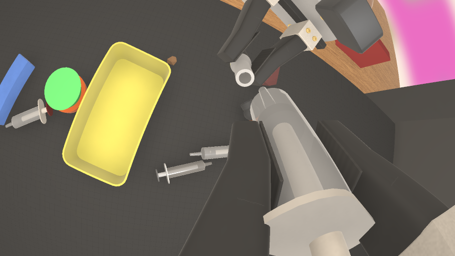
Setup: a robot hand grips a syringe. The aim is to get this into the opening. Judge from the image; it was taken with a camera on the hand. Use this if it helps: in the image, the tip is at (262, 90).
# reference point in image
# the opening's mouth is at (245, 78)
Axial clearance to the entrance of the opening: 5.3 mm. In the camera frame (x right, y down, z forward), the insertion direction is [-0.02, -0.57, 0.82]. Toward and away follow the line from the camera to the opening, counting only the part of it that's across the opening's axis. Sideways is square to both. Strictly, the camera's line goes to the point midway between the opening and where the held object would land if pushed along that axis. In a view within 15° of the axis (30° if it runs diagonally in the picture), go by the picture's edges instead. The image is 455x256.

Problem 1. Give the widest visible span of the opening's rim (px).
12 px

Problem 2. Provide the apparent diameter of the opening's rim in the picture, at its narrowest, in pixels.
12 px

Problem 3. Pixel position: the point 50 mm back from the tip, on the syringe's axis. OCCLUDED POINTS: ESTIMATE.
(289, 146)

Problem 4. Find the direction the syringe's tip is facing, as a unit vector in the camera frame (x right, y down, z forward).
[-0.03, -0.54, 0.84]

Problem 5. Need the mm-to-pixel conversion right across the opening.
1.8

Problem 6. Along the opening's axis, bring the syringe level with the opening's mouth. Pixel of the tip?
(261, 86)

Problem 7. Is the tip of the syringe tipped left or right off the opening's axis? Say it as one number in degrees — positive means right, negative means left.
-1.0

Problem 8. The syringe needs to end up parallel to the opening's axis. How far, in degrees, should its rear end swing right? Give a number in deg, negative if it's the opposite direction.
-1.0

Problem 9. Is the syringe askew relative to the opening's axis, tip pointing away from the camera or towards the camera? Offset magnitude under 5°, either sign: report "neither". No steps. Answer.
neither

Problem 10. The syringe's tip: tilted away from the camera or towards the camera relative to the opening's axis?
away

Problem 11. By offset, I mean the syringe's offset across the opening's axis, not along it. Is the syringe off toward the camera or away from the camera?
away from the camera

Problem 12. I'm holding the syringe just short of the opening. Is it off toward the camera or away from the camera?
It's off away from the camera.

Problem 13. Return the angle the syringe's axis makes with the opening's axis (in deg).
2.0°
